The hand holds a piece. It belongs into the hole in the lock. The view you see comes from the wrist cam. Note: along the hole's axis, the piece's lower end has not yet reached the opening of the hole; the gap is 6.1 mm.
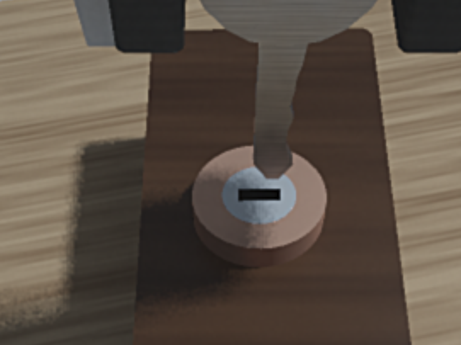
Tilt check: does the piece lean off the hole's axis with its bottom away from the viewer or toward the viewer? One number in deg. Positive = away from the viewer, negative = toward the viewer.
0

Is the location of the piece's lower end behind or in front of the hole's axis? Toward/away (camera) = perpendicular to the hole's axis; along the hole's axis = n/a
in front

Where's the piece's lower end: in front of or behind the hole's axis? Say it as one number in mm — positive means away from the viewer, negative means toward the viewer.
-1.6

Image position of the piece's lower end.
[272, 174]

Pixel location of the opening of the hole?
[259, 195]

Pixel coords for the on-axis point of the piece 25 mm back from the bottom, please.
[285, 20]

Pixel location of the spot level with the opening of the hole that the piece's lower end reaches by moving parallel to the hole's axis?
[270, 202]
